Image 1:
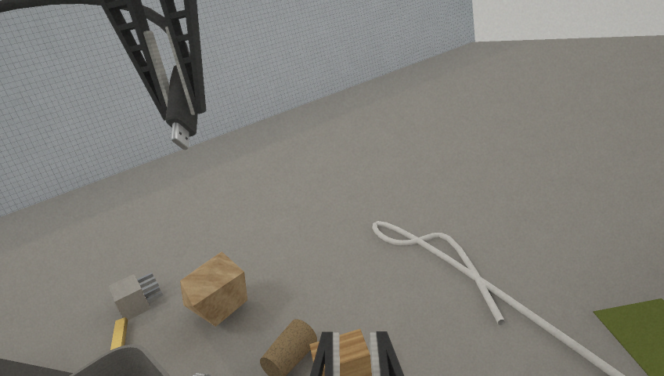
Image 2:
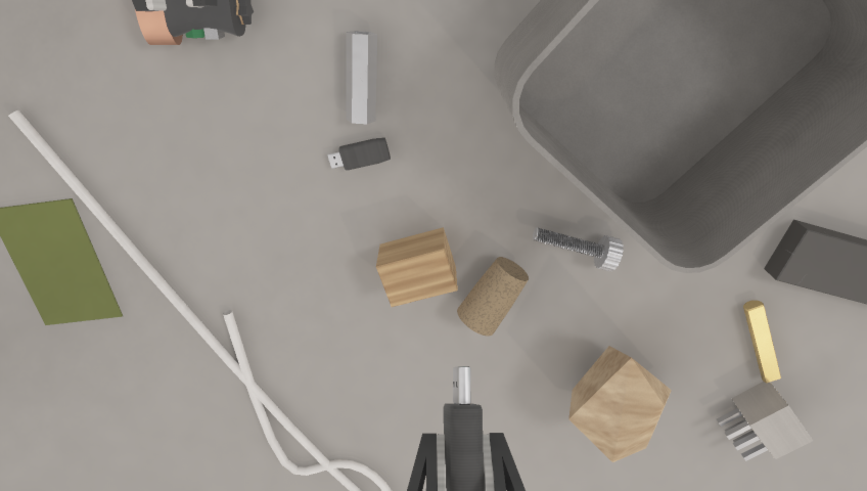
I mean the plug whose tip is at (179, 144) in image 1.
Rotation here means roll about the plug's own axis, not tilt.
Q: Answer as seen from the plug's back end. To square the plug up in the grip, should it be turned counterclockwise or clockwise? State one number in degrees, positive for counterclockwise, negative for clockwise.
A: 7

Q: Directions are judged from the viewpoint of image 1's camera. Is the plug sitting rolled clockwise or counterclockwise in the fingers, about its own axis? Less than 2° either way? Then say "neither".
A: Counterclockwise

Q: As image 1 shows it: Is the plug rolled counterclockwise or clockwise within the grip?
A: Counterclockwise
